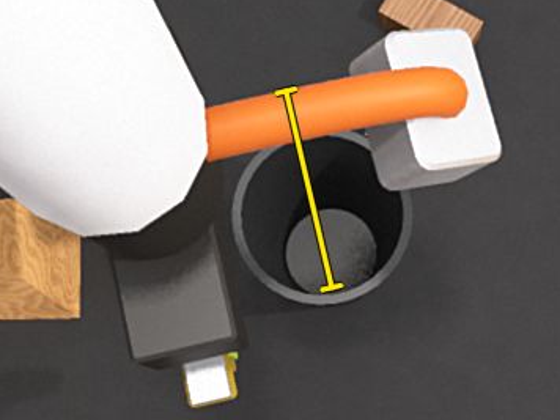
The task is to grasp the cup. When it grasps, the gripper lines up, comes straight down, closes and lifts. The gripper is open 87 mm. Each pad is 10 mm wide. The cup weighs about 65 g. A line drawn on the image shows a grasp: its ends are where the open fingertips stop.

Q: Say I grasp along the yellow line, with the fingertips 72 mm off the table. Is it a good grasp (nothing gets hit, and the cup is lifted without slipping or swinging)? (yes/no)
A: no
